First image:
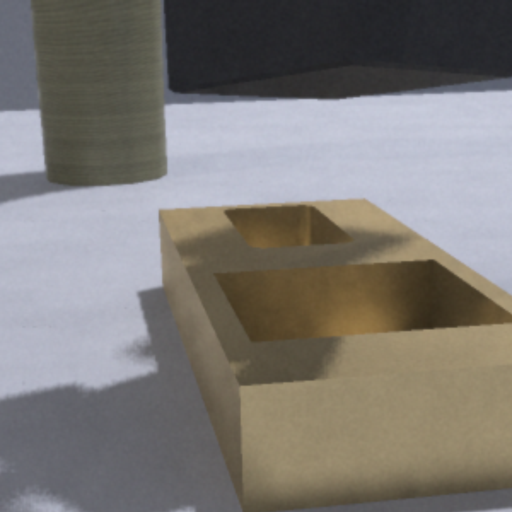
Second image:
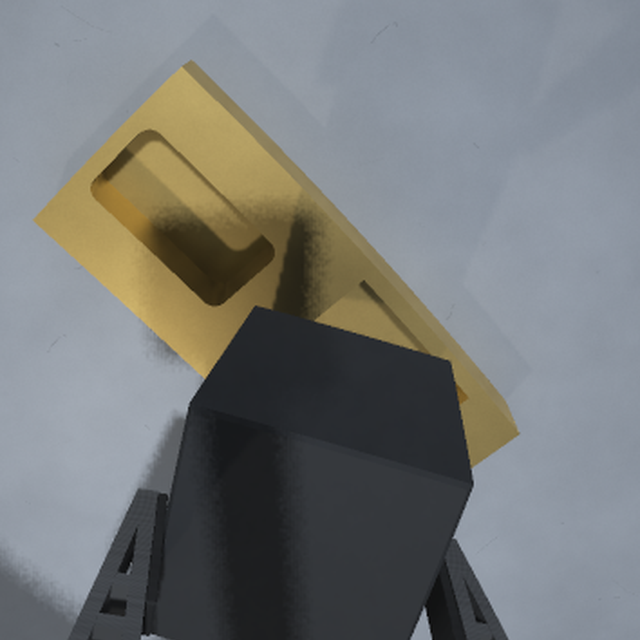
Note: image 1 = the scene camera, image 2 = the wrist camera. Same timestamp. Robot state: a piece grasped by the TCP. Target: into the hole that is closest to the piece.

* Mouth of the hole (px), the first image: (354, 295)
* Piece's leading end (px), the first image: (342, 85)
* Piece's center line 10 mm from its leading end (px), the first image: (340, 39)
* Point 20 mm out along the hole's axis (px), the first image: (355, 207)
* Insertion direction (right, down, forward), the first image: [0.02, 0.93, 0.37]
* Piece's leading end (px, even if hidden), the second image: (327, 421)
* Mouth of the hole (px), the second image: (354, 391)
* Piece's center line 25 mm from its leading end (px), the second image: (319, 457)
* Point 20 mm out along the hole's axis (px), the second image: (357, 420)
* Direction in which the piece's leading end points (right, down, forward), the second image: [0.17, -0.43, 0.88]
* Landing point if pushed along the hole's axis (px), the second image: (323, 355)
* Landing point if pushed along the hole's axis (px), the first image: (340, 277)
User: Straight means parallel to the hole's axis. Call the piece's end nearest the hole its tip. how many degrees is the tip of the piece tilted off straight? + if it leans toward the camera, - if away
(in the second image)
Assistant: -9°
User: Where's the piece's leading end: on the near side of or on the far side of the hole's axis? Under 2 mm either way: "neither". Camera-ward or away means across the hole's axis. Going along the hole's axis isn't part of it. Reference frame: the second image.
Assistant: Near side
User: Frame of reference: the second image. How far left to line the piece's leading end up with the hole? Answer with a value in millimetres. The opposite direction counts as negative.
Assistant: -9.1
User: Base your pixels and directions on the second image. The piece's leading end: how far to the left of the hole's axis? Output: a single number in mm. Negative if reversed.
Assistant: +9.1
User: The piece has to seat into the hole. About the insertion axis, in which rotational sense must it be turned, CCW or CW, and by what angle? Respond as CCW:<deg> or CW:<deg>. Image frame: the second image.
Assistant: CW:34
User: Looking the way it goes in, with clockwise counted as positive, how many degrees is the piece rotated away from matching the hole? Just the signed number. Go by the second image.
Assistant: -34
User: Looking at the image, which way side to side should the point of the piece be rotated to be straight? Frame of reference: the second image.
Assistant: Left
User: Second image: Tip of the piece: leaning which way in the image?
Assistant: Right
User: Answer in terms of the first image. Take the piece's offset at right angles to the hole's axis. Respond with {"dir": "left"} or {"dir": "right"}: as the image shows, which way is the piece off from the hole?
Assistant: {"dir": "left"}
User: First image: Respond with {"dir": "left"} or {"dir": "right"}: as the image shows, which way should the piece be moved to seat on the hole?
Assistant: {"dir": "right"}
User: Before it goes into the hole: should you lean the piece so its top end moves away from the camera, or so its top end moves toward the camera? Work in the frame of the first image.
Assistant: toward
